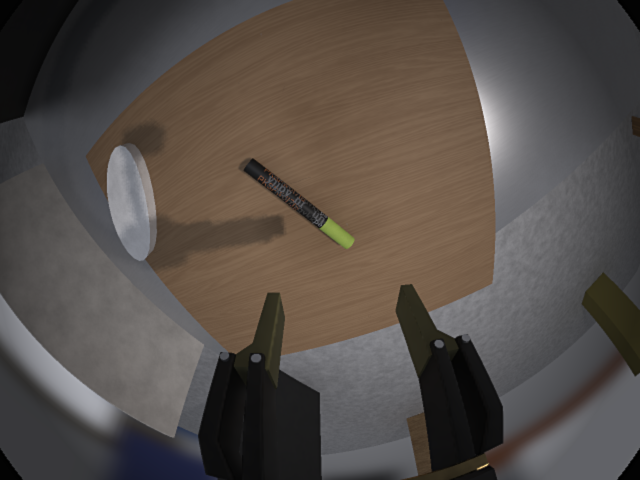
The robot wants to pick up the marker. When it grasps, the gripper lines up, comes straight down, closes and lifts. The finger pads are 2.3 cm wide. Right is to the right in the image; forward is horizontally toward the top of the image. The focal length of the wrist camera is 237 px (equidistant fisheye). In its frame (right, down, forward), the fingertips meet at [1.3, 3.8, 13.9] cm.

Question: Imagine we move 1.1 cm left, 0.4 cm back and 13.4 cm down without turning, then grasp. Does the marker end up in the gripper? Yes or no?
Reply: Yes

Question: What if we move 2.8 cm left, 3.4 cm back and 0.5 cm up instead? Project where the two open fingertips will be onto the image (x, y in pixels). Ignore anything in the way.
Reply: [247, 342] and [349, 341]

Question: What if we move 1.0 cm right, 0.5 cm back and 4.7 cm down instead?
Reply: [302, 267] and [391, 262]
